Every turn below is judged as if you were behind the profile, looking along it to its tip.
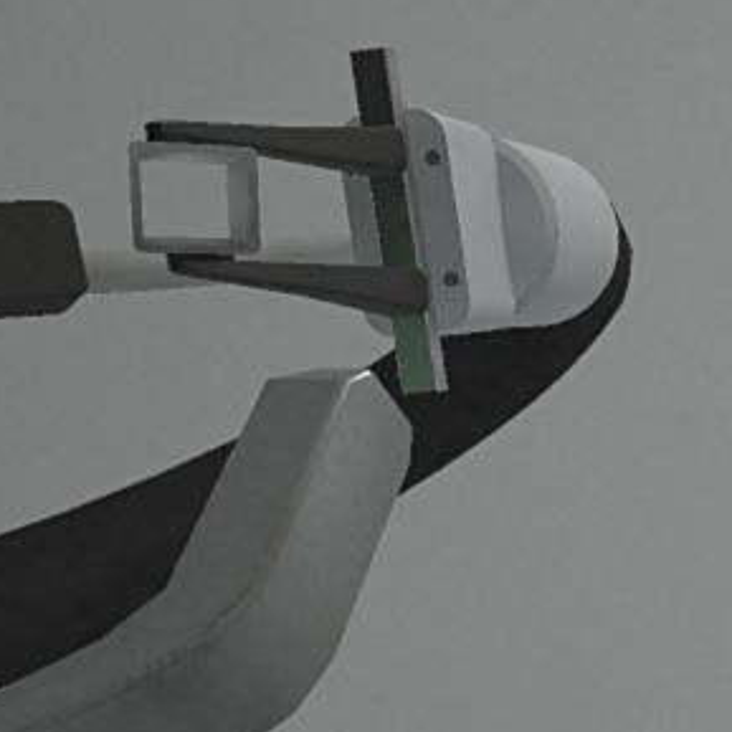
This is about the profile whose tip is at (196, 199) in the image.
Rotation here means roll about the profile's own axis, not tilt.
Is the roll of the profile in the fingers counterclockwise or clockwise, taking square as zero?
Counterclockwise
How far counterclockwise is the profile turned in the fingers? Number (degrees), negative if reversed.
6
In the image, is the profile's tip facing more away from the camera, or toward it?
Toward
